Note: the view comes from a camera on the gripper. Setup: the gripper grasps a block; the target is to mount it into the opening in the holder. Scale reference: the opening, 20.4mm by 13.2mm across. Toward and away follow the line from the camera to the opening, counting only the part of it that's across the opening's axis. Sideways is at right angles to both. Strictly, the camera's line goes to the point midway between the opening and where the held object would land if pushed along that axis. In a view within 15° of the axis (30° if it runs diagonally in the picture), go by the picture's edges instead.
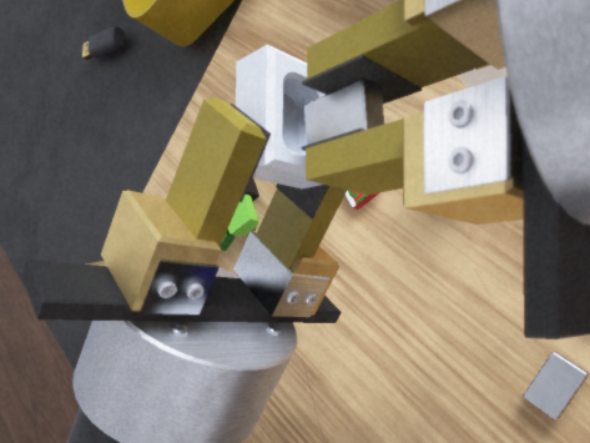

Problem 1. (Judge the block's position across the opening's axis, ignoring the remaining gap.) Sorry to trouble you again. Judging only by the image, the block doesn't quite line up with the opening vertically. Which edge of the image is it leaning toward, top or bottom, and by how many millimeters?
Bottom, 5 mm
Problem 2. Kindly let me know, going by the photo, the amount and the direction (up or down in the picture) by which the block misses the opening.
Down, 5 mm
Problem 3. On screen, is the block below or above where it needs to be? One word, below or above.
below
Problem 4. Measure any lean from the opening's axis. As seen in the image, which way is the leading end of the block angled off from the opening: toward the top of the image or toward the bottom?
bottom
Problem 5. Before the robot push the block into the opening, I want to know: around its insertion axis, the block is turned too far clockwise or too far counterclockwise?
Too far counterclockwise
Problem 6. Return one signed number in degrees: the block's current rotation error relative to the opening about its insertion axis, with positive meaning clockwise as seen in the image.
-4
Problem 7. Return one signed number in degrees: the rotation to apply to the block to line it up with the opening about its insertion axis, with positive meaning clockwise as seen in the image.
4
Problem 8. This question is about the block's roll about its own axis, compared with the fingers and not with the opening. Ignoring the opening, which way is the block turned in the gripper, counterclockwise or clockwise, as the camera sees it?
It's turned counterclockwise in the gripper.
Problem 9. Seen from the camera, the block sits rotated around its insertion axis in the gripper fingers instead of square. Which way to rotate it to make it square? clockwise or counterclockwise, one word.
clockwise
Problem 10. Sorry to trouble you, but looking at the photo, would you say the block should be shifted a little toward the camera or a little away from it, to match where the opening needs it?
away
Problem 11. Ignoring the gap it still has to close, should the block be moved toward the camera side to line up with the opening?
No
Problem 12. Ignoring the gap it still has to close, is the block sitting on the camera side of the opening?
Yes
